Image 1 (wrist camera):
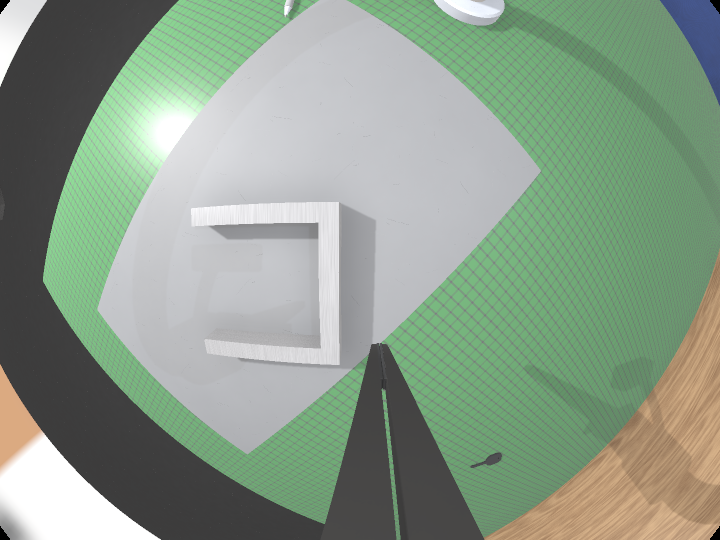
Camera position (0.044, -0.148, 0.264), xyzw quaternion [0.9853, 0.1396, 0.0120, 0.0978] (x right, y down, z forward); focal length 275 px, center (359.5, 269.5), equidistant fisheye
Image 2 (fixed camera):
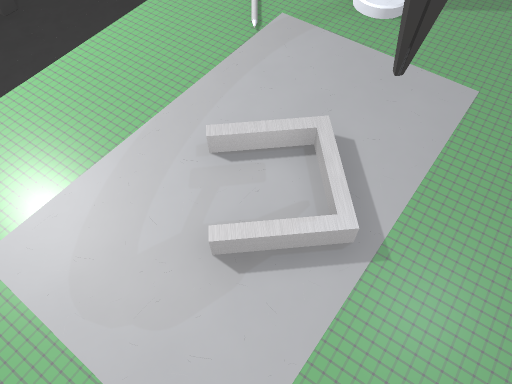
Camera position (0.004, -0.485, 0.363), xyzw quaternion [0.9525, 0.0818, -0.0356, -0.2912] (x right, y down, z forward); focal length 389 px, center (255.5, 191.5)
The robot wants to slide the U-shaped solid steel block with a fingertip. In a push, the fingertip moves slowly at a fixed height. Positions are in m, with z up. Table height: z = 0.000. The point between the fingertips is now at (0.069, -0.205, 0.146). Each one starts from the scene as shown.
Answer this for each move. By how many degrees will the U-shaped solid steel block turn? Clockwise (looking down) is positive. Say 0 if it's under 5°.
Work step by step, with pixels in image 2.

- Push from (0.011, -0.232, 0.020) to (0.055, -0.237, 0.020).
Center of mass: (291, 178)
Path: (310, 179) to (351, 188)
Looking along the push, its line passes 0.001 m left of the center of mass.
That leaves almost no lever to turn it.
Answer: 0

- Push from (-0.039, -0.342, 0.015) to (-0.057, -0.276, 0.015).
Center of mass: (291, 178)
Path: (246, 268) to (241, 207)
Looking along the push, its line passes 0.058 m left of the center of mass.
Pushing on the left turns it clockwise.
Answer: 14

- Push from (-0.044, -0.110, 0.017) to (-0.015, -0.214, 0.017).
Center of mass: (291, 178)
Path: (276, 99) to (288, 165)
Looking along the push, its line passes 0.001 m right of the center of mass.
That leaves almost no lever to turn it.
Answer: 0
